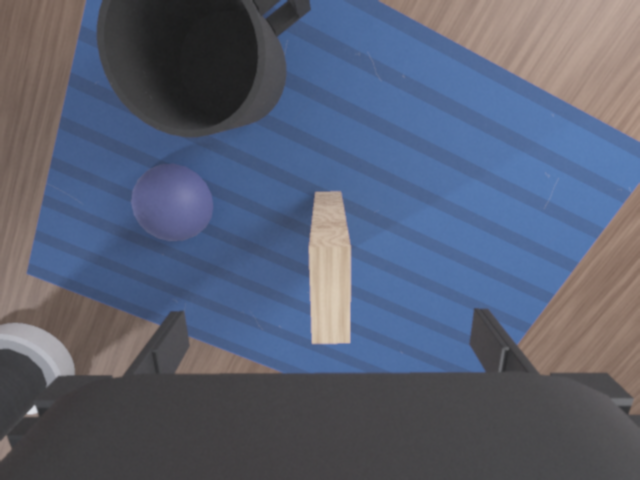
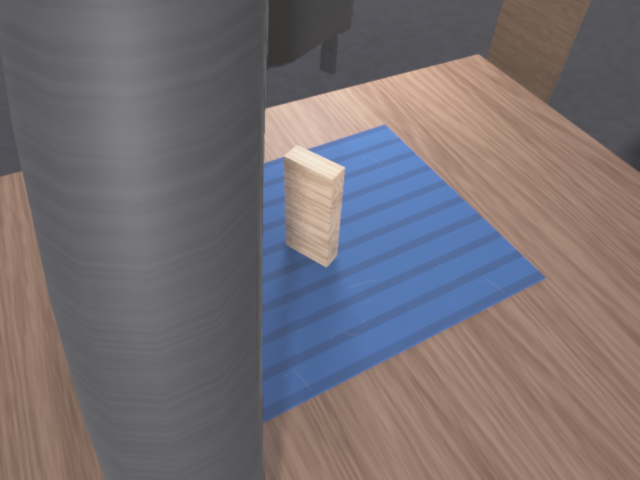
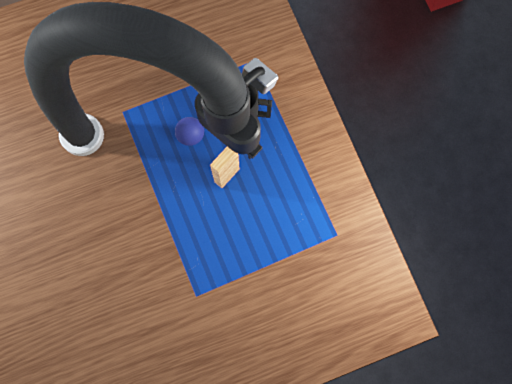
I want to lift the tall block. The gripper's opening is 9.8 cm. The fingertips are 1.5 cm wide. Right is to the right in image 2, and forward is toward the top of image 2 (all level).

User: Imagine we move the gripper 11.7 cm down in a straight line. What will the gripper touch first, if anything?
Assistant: The tall block
